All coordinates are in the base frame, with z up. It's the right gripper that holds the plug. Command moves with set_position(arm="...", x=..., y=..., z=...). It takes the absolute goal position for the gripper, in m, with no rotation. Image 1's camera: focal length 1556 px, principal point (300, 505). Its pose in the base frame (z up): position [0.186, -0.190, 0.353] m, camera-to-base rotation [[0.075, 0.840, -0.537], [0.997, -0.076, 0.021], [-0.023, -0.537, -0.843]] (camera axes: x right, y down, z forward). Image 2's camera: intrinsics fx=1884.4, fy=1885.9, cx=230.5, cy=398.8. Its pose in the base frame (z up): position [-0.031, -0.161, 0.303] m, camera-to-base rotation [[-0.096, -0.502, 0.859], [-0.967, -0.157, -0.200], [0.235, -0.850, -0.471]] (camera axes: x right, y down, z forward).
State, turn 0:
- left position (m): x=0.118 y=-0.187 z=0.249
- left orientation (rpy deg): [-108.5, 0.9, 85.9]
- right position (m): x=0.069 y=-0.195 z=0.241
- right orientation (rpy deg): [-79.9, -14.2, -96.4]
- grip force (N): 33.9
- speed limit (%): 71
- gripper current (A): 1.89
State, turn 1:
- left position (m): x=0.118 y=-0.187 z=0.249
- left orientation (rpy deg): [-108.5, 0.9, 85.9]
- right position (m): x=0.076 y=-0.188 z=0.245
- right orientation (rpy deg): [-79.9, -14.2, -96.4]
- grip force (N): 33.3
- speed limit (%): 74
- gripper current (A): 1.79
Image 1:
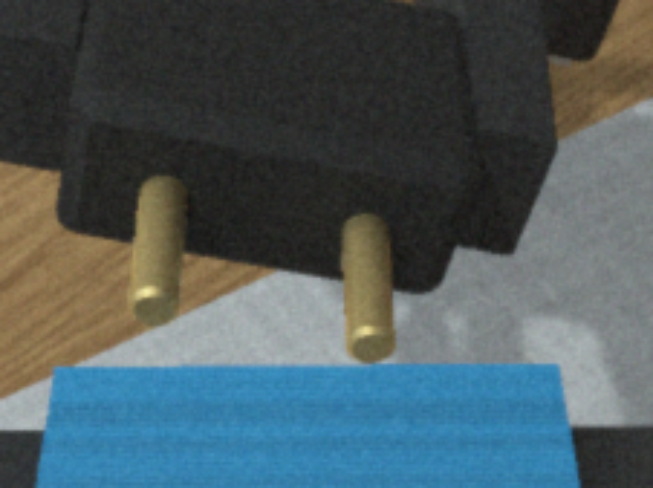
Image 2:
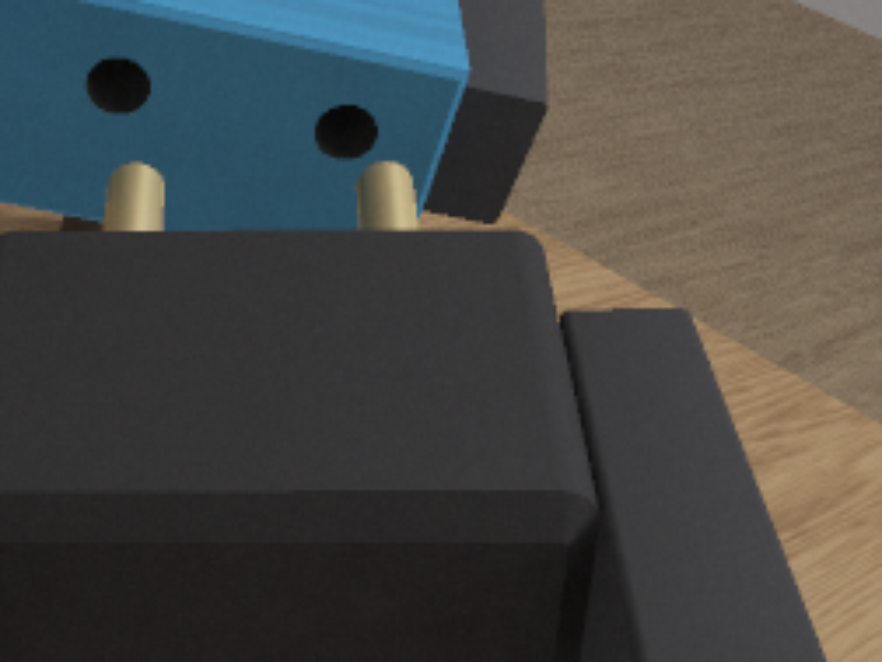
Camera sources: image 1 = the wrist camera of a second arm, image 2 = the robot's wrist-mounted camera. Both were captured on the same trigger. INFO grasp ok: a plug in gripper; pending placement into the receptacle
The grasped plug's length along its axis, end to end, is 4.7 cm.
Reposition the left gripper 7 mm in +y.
set_position(arm="left", x=0.118, y=-0.180, z=0.249)
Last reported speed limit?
74%
